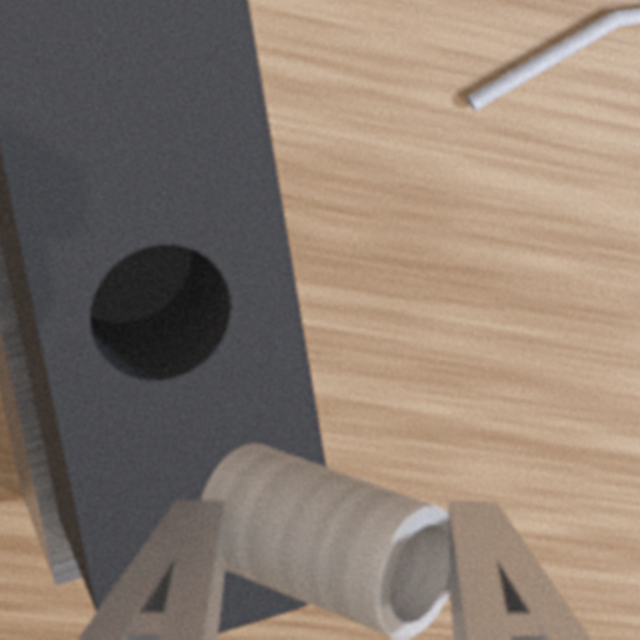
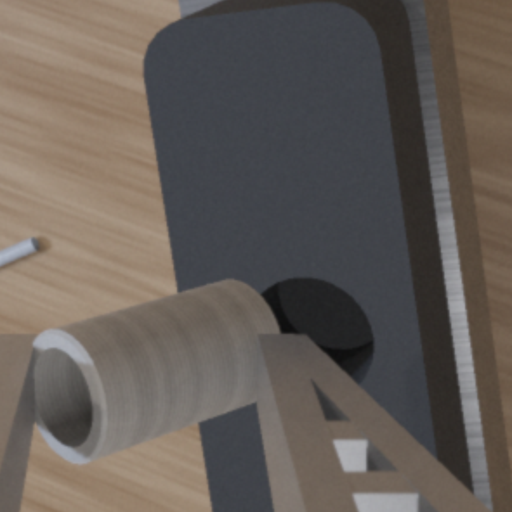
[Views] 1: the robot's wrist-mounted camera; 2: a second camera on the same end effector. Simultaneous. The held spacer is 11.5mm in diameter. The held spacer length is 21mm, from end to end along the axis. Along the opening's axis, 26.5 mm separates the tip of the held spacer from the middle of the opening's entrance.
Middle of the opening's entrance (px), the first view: [161, 313]
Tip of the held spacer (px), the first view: [241, 505]
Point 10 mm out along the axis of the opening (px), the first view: [184, 347]
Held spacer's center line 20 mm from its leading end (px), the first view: [415, 571]
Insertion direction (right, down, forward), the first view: [-0.32, -0.22, 0.92]
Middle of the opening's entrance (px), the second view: [308, 340]
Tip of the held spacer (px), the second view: [239, 340]
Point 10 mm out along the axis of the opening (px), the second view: [289, 372]
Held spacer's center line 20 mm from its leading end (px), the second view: [67, 395]
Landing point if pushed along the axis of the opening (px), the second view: [298, 259]
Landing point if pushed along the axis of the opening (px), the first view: [175, 396]
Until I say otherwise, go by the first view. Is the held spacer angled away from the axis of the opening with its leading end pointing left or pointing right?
Left
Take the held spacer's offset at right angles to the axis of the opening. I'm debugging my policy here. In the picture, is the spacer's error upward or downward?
Downward
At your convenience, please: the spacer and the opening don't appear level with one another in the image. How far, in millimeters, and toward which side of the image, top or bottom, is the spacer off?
Toward the bottom, 9.4 mm
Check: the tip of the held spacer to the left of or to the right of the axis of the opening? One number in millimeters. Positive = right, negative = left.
1.2
